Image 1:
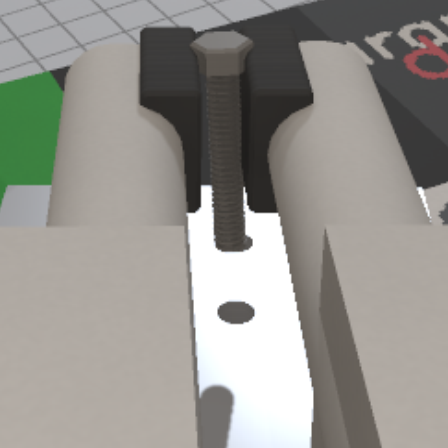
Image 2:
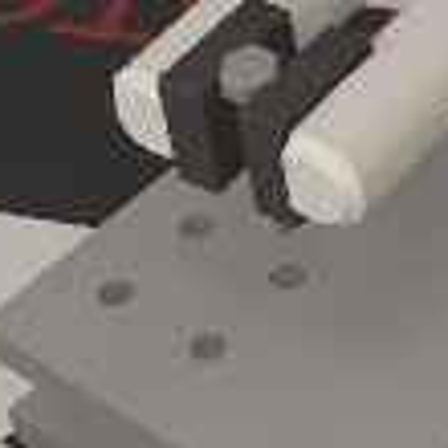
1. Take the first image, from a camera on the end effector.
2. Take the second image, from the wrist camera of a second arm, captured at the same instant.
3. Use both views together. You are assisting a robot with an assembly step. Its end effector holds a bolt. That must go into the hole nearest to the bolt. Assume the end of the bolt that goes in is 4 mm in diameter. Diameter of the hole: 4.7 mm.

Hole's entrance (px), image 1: (236, 312)
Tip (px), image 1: (230, 245)
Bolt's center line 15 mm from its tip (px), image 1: (225, 133)
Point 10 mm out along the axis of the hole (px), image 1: (235, 245)
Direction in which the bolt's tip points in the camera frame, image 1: [0.08, 0.93, 0.37]
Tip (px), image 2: (279, 227)
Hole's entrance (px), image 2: (287, 277)
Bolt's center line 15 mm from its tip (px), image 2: (262, 139)
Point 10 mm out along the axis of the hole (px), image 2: (279, 218)
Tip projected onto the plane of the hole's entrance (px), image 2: (287, 282)
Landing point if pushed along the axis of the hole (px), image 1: (231, 308)
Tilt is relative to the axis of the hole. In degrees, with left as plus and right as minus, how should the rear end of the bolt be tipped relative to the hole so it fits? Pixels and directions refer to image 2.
-2°
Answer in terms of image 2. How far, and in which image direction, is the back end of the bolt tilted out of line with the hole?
2° to the left
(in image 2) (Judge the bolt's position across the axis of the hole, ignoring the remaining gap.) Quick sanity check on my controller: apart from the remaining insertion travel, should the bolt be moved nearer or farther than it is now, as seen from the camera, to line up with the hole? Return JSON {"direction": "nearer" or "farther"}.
{"direction": "farther"}
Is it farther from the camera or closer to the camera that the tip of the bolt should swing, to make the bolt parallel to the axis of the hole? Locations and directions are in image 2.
Closer
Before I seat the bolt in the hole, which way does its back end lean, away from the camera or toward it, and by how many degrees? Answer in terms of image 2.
Toward the camera, by 4 degrees.
